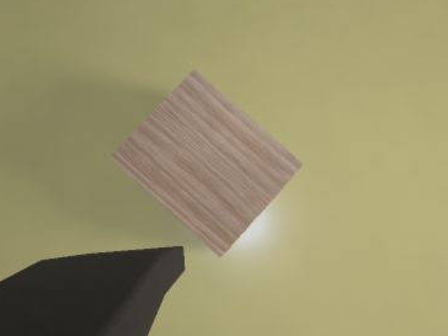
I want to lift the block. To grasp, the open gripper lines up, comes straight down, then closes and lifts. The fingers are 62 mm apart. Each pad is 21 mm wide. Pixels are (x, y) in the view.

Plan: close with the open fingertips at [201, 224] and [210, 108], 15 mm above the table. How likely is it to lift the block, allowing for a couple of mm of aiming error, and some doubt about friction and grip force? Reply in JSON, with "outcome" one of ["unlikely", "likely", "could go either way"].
{"outcome": "unlikely"}
